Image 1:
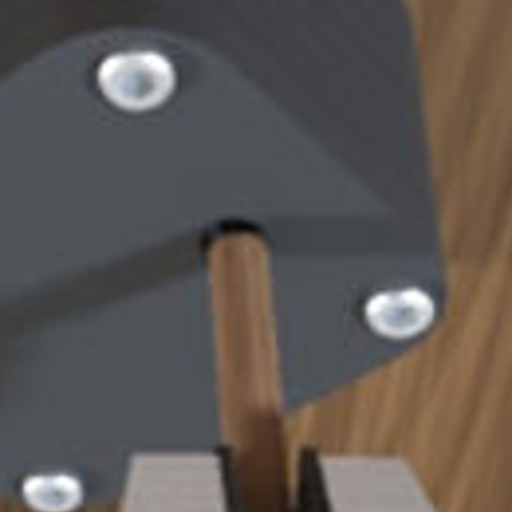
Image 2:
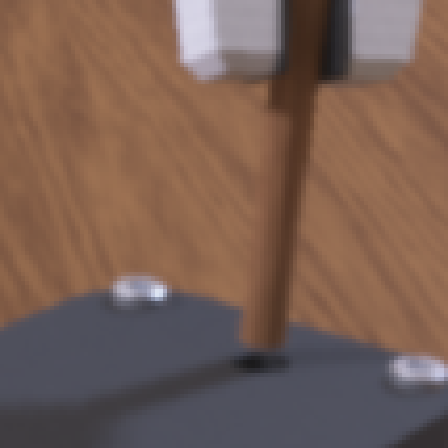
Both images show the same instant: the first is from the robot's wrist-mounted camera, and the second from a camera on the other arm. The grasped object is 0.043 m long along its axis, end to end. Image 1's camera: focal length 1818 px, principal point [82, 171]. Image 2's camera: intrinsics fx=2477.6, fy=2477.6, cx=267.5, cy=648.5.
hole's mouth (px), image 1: [233, 242]
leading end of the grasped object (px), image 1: [238, 253]
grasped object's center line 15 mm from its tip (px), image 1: [251, 408]
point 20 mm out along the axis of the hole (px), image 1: [236, 449]
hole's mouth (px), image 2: [260, 362]
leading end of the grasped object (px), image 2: [262, 340]
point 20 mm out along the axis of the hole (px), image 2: [275, 151]
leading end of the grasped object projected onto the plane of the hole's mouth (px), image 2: [261, 359]
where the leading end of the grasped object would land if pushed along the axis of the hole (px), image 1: [237, 235]
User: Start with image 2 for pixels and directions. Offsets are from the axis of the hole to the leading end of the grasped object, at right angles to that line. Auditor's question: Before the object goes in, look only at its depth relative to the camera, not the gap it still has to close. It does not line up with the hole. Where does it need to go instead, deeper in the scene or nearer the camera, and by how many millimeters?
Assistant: Nearer the camera, 0.8 mm
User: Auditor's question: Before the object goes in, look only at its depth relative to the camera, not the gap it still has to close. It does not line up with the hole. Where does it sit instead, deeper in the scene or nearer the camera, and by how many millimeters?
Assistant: Deeper in the scene, 0.8 mm
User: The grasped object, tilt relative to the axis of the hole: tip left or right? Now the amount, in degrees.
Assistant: left, 3°
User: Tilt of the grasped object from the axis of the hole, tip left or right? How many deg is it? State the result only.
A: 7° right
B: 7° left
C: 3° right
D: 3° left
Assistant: D
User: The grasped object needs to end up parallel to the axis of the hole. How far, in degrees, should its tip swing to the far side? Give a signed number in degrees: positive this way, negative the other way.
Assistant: 0
